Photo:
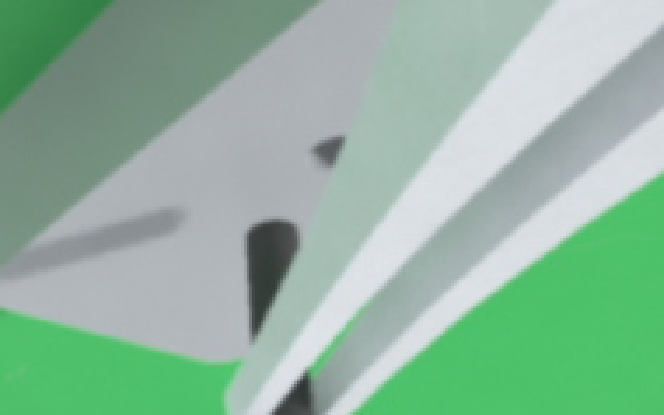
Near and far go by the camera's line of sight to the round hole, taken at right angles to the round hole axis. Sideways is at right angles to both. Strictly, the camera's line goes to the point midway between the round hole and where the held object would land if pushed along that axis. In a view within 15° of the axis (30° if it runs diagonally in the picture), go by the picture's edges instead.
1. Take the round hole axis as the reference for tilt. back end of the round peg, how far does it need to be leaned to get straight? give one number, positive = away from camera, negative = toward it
+7°
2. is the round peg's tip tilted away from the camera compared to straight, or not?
yes
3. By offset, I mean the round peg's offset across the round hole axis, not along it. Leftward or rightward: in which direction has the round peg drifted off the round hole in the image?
Leftward
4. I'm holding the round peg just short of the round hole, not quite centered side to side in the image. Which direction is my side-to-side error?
Leftward.
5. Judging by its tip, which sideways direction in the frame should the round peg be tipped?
Left
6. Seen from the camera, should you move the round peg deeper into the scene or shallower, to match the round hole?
Shallower
